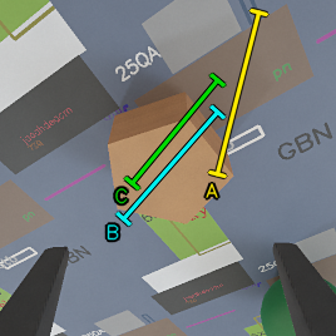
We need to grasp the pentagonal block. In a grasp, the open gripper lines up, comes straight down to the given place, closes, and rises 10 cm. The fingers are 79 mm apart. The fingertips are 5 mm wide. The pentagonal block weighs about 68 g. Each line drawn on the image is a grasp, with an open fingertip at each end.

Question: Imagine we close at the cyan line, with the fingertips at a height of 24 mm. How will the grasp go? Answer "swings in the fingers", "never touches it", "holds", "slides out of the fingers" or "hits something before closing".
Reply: holds
